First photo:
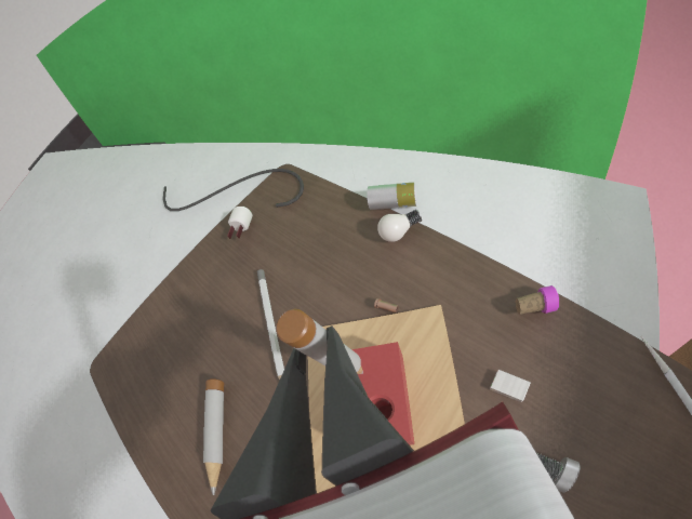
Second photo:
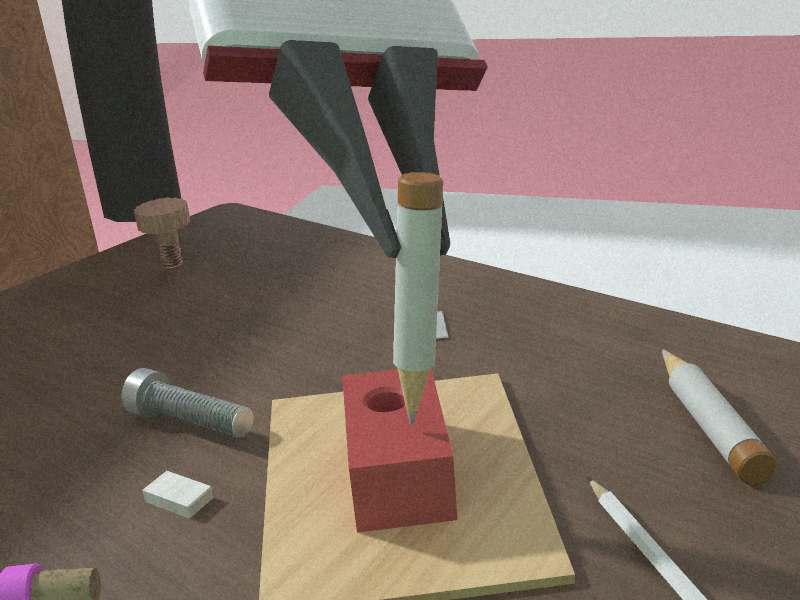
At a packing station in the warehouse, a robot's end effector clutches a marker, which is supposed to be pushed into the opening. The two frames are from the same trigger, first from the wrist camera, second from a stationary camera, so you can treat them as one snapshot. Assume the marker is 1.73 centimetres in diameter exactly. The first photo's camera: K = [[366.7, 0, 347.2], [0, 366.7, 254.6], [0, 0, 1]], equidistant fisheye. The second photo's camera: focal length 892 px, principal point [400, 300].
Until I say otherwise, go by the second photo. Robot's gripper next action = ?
Swing the marker's tail end 6° to the left and 4° toward the viewer, pivoting on its leading end. Move the marker 10 mm to the left and 28 mm away from the viewer. Then push it straight in.
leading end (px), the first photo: [362, 372]
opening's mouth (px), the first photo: [379, 409]
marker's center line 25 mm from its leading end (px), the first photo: [350, 365]
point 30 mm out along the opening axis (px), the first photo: [371, 400]
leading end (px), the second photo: [411, 423]
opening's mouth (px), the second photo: [386, 398]
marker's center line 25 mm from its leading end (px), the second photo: [413, 370]
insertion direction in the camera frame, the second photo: [0.08, 0.90, 0.44]
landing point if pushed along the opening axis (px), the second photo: [412, 431]
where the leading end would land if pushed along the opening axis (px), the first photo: [363, 374]

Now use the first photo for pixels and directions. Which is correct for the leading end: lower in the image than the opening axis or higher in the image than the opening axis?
higher
